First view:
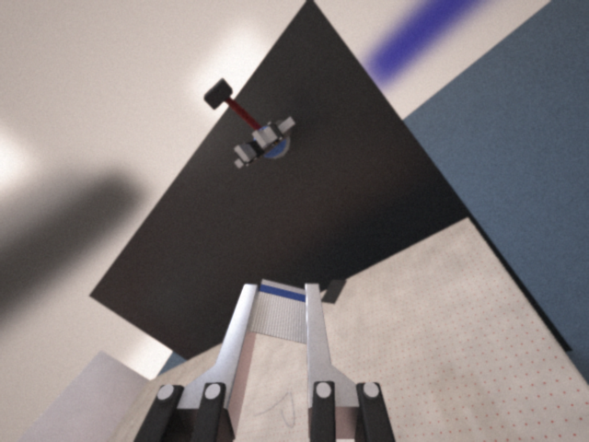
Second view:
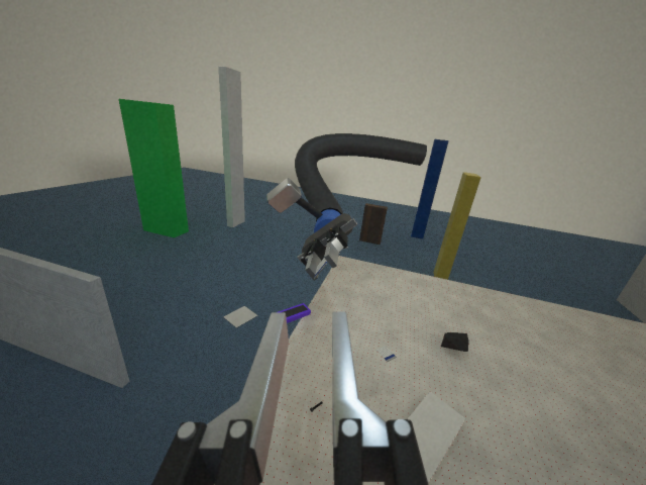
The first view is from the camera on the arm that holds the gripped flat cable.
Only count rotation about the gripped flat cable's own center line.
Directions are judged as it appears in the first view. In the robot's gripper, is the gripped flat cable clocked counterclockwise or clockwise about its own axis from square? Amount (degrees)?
clockwise, 18°

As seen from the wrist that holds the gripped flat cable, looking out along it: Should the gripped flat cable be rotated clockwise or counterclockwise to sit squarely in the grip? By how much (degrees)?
counterclockwise, 18°

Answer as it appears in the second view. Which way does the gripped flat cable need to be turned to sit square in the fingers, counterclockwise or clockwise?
clockwise
